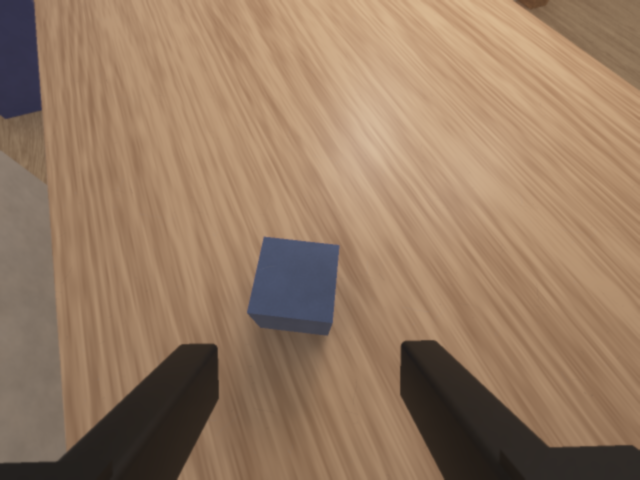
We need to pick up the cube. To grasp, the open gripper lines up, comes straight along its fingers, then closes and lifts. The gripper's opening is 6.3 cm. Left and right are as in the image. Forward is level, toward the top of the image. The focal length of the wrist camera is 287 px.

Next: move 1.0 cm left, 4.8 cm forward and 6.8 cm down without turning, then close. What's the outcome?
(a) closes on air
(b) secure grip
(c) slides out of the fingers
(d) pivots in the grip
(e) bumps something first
b
